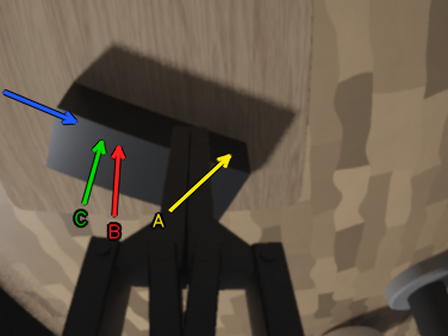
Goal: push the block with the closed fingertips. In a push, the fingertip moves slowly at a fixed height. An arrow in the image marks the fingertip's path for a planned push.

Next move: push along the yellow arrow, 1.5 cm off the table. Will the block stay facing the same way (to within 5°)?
No
